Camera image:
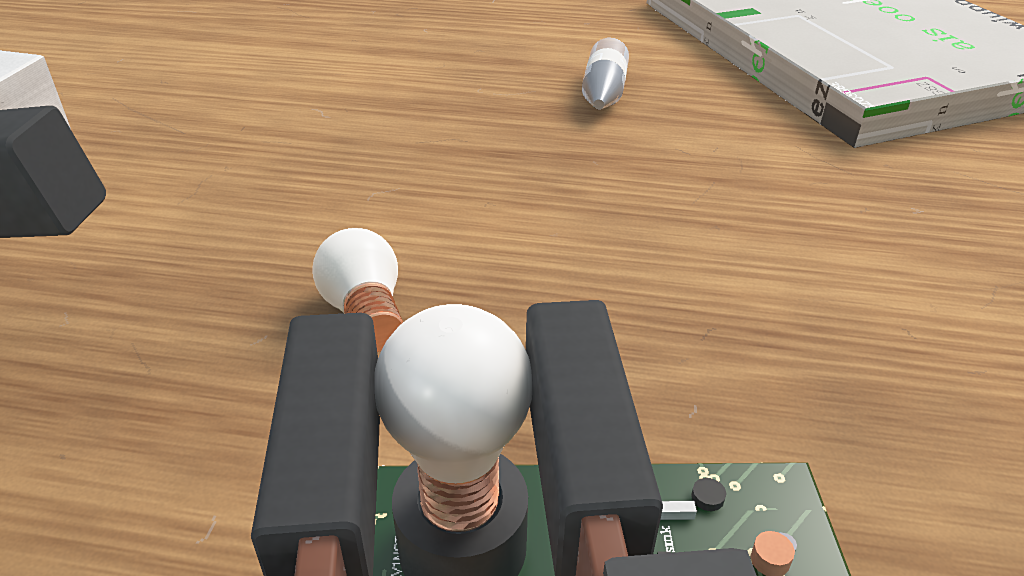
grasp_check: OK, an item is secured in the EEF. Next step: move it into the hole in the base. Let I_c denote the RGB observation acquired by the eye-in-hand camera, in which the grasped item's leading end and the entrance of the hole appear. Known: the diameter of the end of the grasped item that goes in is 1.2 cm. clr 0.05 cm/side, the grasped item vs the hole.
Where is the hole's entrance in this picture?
x=460, y=496
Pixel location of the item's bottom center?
x=460, y=500
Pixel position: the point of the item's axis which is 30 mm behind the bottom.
x=452, y=357
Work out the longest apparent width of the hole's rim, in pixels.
85 px
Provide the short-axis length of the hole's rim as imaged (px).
70 px
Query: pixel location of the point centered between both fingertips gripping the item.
x=452, y=347
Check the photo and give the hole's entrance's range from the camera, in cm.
12.7 cm
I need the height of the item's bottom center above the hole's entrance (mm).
0.2 mm
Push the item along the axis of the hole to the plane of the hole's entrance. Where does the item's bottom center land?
x=460, y=501
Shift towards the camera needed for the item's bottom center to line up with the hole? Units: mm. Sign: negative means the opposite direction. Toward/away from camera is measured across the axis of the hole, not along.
-0.8
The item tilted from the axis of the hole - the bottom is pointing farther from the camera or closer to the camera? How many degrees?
0.0 degrees
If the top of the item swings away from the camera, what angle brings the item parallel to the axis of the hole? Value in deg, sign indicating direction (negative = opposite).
0.0
